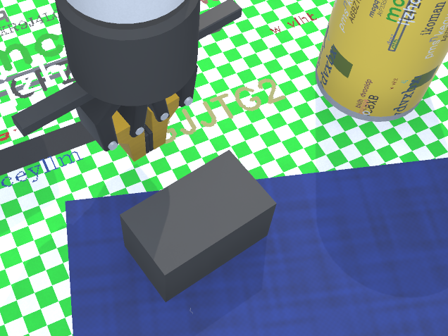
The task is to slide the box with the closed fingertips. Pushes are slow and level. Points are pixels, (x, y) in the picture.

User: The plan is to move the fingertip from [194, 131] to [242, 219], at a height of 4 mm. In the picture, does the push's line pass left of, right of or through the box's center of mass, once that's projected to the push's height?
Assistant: Right of it

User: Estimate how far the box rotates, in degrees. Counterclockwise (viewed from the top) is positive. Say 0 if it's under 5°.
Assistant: -34
